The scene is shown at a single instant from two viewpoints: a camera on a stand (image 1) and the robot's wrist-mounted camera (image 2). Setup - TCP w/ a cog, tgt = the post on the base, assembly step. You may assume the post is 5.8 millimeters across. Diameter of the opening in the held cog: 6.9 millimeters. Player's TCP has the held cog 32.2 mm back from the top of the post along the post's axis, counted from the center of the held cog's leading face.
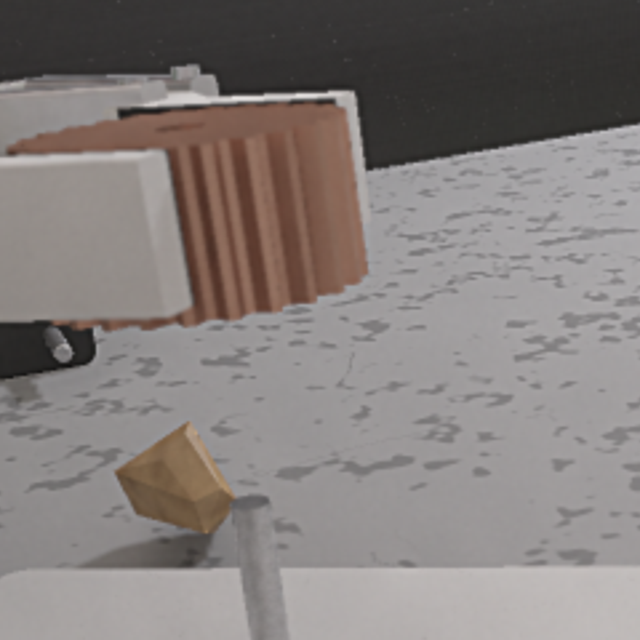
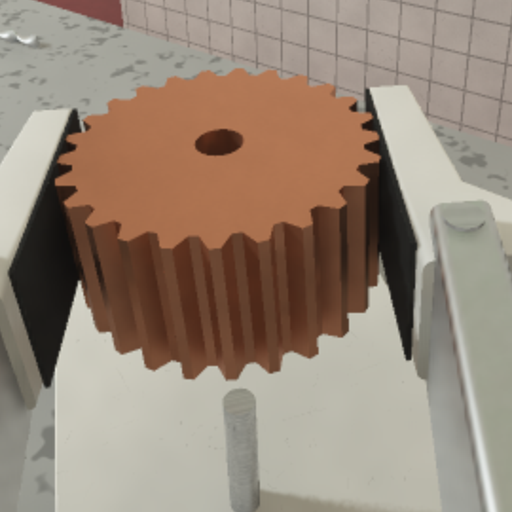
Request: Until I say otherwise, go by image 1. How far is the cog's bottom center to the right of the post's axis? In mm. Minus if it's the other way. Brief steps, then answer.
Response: Bottom at (206, 289), post at (249, 502)
Gap along the axis ≈ 32.2 mm
Pushed straight on, it lands at (239, 502)
Its miss has a component of 10.6 px to the left
Scale that way ≈ 6.95 px/mm
Offset = 10.6 / 6.95 = 1.5 mm
So: -1.5

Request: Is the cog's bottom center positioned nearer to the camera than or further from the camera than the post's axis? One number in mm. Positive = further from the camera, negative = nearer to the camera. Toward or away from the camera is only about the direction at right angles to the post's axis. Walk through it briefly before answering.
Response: Image 1: bottom at (206, 289), post at (249, 502)
Image 2: bottom at (233, 261), post at (239, 401)
Let g be the gap along the axis, d the offset away from image 1's camera, and s the offset to the right in image 1
s ≈ -1.5 mm
In image 1 it looks 30.0 mm out along the axis: 0.93 g + 0.37 d = 30.0
In image 2 it looks 0.4 mm across the axis (right is positive): -0.87 d - 0.48 s = 0.4
Solving: g = 32.1 mm, d = 0.4 mm
So: 0.4

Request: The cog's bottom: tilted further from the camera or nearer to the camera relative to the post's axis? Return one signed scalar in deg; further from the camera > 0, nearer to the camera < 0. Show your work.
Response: Bottom at (206, 289)
20 mm back along its center line: (181, 142)
If it were straight, that would be at (184, 143)
The difference has a component of 1.6 px further from the camera
At about 1.36 px/mm, that's 1.6 / 1.36 = 1.2 mm
Its top leans asin(1.2 / 20) = 3° that way, so its bottom points nearer to the camera
So: -3

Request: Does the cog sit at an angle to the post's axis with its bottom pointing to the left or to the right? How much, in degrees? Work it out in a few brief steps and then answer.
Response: Bottom at (206, 289)
20 mm back along its center line: (181, 142)
If it were straight, that would be at (184, 143)
The difference has a component of 2.9 px to the left
At about 7.62 px/mm, that's 2.9 / 7.62 = 0.4 mm
Its top leans asin(0.4 / 20) = 1° that way, so its bottom points to the right
So: 1° right
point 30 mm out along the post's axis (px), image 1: (220, 304)
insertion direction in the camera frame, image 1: [0.05, 0.91, 0.42]
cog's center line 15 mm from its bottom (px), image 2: (223, 183)
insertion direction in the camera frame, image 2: [0.01, 0.89, 0.46]
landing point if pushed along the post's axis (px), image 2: (241, 408)

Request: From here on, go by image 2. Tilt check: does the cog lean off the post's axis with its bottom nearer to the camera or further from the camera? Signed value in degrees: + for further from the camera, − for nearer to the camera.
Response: 3
